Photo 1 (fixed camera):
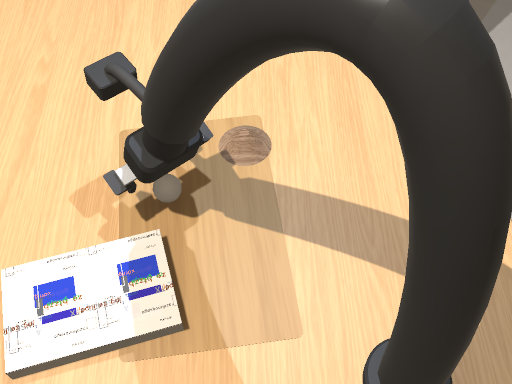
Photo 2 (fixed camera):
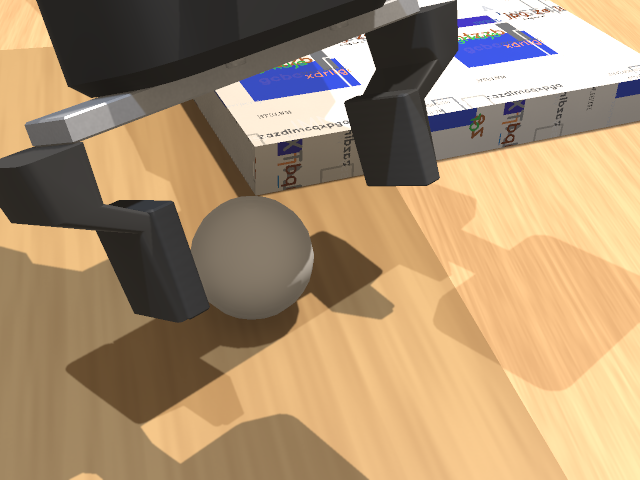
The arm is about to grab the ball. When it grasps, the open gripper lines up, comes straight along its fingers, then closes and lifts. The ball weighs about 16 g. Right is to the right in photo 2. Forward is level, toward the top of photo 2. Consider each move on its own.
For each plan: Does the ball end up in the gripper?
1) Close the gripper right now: No
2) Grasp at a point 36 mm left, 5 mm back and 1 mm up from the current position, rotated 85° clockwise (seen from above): No
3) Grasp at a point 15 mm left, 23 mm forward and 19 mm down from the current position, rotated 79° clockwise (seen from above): Yes
